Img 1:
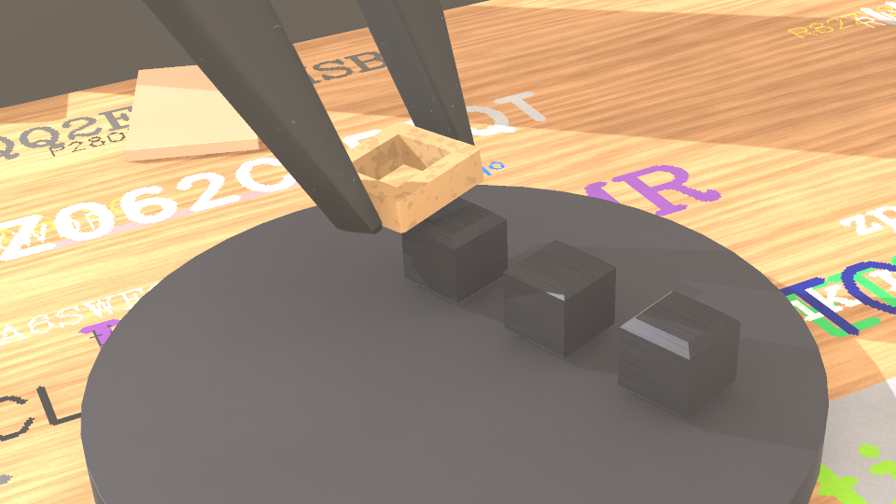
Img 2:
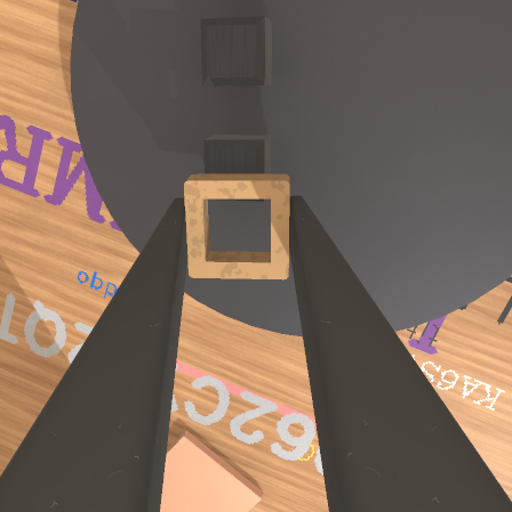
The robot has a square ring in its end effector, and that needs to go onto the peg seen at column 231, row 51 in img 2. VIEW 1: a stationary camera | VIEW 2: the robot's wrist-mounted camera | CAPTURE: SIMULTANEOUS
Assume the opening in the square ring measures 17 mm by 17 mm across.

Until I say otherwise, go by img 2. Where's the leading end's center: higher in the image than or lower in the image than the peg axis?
Lower

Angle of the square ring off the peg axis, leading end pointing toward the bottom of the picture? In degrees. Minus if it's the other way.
-3

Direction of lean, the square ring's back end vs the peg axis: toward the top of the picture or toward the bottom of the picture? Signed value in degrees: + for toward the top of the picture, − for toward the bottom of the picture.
-3

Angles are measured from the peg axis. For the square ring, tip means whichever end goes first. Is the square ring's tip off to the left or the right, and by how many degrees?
The left, 5°

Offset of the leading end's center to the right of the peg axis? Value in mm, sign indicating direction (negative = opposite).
2.8

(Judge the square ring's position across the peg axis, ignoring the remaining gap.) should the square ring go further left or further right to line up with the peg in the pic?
further left
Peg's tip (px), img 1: [559, 261]
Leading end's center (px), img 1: [403, 190]
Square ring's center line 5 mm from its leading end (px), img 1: [399, 171]
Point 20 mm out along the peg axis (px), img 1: [559, 175]
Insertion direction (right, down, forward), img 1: [0.04, 0.85, 0.52]
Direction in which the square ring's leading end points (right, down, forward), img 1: [0.15, 0.83, 0.54]
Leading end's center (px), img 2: [239, 222]
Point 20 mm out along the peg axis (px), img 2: [213, 46]
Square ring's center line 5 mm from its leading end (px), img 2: [238, 227]
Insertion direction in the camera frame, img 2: [0.20, -0.27, 0.94]
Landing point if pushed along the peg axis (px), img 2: [241, 220]
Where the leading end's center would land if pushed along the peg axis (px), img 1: [403, 198]

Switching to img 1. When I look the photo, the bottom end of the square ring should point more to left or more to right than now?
left

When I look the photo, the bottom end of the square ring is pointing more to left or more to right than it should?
right
